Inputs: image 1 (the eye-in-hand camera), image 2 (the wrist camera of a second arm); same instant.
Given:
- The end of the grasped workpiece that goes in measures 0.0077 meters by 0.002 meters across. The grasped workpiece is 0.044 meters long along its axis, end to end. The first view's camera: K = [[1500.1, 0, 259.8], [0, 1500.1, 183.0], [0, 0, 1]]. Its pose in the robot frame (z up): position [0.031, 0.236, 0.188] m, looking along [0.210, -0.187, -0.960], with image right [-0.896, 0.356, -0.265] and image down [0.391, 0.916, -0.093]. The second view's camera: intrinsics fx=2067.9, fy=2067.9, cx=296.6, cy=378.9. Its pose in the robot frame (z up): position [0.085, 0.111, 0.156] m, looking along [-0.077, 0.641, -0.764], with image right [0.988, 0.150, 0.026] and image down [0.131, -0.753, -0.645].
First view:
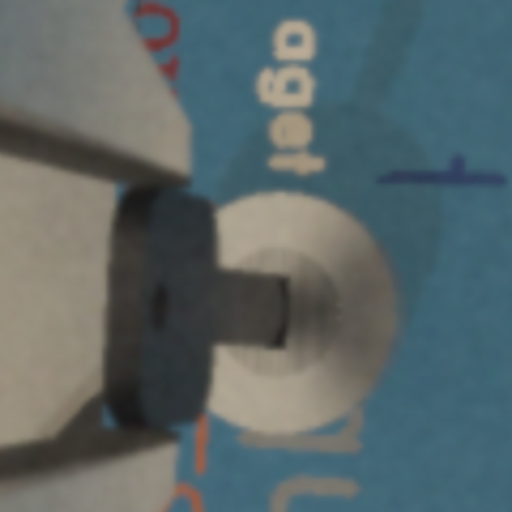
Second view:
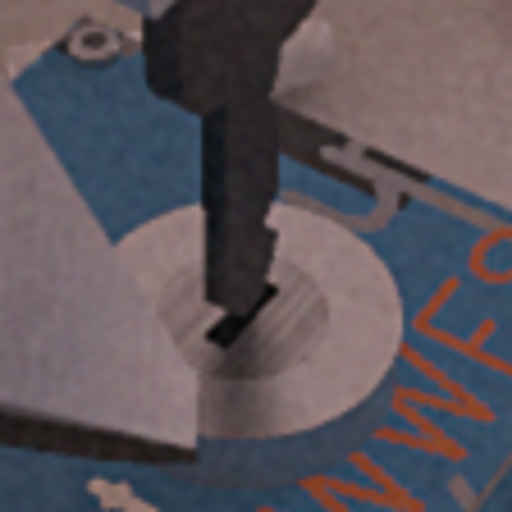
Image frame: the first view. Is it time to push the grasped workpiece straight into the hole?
Yes. It's lined up and straight, so guide it straight in.
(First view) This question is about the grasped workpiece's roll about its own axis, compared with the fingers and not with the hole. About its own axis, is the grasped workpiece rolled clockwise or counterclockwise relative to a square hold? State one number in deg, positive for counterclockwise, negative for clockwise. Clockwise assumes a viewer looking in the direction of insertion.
0
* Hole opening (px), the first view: (277, 312)
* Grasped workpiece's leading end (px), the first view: (273, 312)
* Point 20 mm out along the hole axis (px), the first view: (222, 309)
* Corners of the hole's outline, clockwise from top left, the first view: (267, 273), (289, 274), (286, 350), (264, 349)
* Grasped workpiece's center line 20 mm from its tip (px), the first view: (217, 309)
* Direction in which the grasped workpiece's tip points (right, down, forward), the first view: [0.27, 0.09, 0.96]
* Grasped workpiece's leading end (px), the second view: (242, 301)
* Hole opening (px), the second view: (242, 313)
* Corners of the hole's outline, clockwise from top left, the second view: (257, 276), (282, 288), (226, 351), (201, 339)
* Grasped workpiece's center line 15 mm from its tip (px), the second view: (243, 163)
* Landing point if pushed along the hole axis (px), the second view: (242, 313)
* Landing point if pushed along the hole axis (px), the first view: (277, 312)
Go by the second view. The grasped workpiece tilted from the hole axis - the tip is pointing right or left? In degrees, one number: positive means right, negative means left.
0
